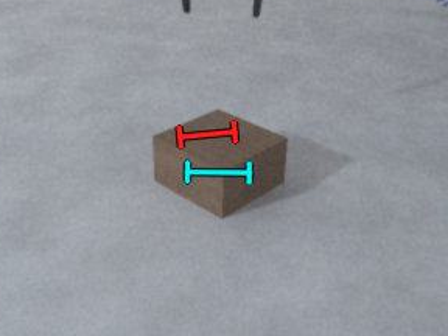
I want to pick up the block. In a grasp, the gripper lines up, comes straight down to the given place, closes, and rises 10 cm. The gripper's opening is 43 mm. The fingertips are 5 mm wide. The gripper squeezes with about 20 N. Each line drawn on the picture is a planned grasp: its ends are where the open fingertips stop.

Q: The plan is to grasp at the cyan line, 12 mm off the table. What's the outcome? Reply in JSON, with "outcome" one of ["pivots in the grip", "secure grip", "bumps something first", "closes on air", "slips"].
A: {"outcome": "bumps something first"}
